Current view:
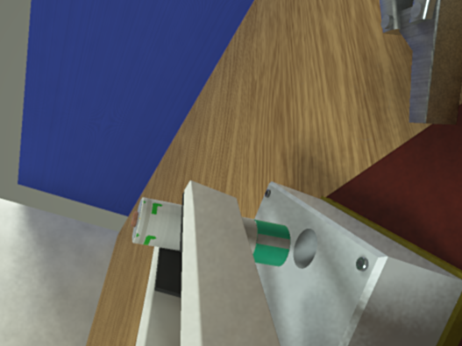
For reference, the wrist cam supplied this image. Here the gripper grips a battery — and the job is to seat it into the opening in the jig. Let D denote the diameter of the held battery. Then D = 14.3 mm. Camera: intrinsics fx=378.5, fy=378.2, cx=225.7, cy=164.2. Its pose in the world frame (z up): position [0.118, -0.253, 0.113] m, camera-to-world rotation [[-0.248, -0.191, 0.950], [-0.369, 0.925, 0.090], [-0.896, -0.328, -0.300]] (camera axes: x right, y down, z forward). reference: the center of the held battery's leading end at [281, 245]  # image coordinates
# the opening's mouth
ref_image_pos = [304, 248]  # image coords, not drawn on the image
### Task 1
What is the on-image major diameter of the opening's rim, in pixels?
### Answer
41
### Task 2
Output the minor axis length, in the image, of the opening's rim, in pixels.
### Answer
22
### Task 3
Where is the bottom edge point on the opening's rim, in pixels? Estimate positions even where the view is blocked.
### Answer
[299, 268]
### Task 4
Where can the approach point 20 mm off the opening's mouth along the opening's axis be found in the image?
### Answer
[256, 233]
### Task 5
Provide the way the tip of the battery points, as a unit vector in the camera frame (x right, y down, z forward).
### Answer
[0.94, 0.22, 0.26]
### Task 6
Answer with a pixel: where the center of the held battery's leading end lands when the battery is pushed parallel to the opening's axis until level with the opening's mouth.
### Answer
[307, 253]
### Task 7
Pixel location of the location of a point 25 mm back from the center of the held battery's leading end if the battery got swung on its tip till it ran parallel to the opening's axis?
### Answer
[216, 225]
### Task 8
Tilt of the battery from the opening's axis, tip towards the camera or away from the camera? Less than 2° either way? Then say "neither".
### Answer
Towards
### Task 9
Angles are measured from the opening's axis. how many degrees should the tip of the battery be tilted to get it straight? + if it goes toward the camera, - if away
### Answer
-3°
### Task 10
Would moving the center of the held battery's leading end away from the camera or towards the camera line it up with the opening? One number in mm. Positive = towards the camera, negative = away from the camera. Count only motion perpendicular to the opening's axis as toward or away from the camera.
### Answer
-2.5
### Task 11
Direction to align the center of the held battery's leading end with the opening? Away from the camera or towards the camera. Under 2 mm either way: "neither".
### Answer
Away
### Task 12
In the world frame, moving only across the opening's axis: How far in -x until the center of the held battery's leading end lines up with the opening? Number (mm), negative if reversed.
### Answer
-2.9
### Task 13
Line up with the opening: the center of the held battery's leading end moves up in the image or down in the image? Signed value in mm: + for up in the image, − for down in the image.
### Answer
+1.6
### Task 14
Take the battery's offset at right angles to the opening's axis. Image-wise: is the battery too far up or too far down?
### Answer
Too far down
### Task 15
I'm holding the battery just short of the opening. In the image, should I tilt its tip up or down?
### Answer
Down
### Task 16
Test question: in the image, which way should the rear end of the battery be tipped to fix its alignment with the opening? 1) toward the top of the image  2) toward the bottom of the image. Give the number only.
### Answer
1
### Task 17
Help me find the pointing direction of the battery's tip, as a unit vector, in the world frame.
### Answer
[-0.02, -0.12, -0.99]
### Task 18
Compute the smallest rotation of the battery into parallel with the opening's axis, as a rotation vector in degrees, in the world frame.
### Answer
[7, -1, 0]
